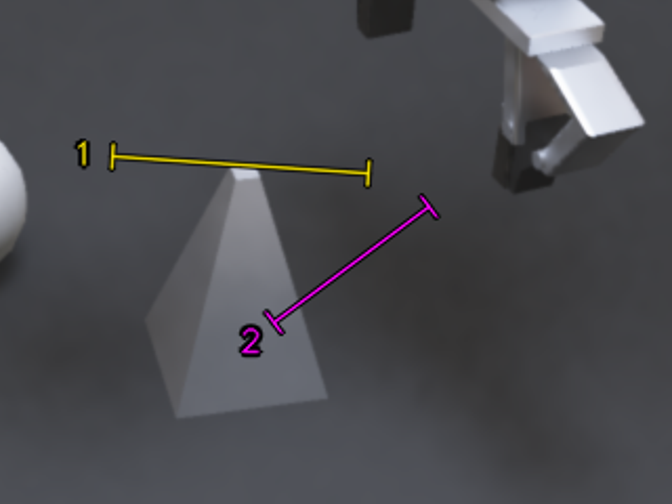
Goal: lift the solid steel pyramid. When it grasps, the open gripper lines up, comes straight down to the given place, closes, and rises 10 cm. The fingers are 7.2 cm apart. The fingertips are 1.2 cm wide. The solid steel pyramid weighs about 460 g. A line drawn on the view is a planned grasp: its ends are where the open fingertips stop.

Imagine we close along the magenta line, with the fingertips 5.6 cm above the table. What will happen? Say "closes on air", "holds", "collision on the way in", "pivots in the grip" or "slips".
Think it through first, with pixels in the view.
Open fingertips: (273, 322) and (429, 206)
Way in: clear.
Between the pads: nothing. They close 2.3 cm to the side of it.
Answer: closes on air
